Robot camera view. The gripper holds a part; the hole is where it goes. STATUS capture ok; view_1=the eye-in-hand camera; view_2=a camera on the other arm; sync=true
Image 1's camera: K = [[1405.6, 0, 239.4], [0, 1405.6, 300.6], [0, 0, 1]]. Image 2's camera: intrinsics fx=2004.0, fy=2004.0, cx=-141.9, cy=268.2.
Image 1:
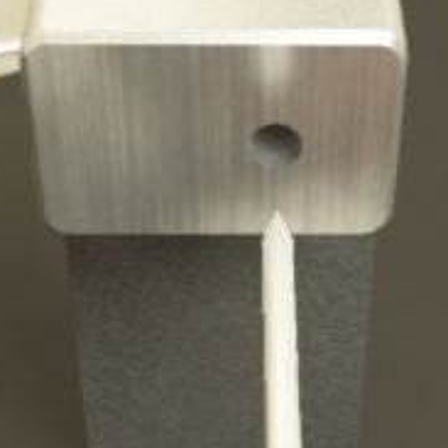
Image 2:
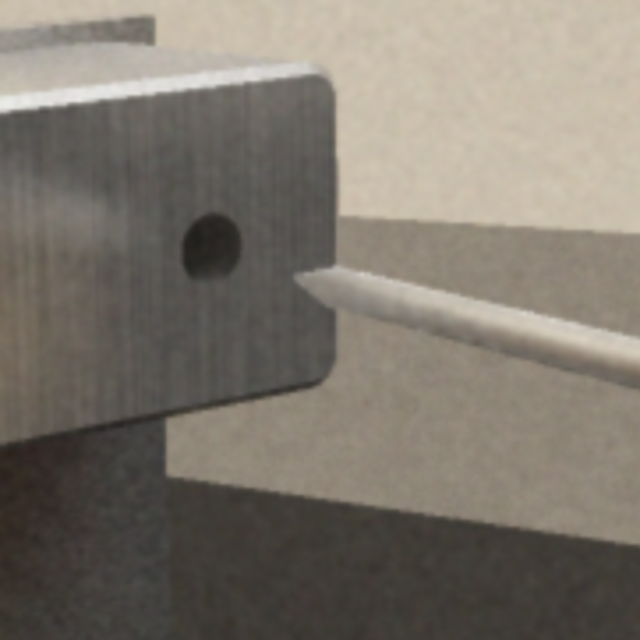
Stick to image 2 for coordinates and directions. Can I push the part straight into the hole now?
Yes. It's lined up and straight, so slide it straight in.
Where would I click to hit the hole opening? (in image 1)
(275, 145)
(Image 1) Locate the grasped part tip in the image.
(276, 213)
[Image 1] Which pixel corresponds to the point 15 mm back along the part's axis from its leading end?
(279, 322)
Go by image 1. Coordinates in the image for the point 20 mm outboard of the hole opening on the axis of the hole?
(279, 279)
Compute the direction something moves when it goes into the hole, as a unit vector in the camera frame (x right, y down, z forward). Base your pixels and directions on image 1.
[0.00, -0.69, 0.73]
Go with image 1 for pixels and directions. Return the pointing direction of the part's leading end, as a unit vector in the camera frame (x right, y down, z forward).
[0.00, -0.69, 0.73]
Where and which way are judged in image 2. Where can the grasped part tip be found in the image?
(295, 277)
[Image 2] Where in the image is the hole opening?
(211, 249)
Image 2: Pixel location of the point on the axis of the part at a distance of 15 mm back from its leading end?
(446, 315)
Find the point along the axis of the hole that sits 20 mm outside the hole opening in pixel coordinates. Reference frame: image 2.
(394, 294)
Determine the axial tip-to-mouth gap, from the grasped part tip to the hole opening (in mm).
10.0
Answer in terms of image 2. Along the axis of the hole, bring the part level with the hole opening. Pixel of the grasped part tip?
(210, 256)
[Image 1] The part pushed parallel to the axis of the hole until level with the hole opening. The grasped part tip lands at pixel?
(274, 149)
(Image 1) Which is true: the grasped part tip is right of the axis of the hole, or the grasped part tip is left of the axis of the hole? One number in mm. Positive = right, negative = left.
-0.1
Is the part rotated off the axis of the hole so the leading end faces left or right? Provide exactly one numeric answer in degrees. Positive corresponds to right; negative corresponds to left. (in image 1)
0
